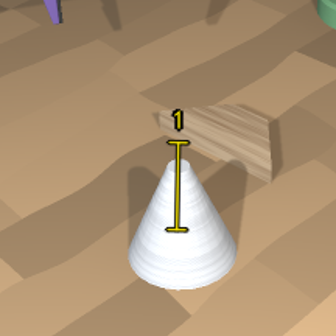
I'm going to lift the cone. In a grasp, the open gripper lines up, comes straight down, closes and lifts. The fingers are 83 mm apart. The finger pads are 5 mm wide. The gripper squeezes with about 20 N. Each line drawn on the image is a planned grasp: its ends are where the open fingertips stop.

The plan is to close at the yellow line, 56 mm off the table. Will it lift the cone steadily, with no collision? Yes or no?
Yes
